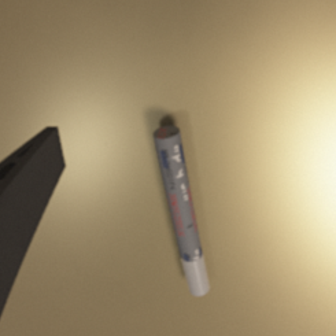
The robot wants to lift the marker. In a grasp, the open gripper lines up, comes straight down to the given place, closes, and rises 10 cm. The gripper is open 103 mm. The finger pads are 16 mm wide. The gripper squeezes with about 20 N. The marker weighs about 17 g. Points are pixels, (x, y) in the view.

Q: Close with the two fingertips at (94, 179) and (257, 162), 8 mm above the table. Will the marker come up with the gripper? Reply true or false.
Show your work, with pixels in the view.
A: Way in: clear.
The fingers overlap it by 8 mm from their tips.
Width at the pads: 15 mm
Once gripped, the pads press on it about 5° from head-on.
Weight: about 17 g
Center of mass: (184, 223), 43 mm horizontally from the middle of where it's gripped
The pads can hold that.
Answer: true
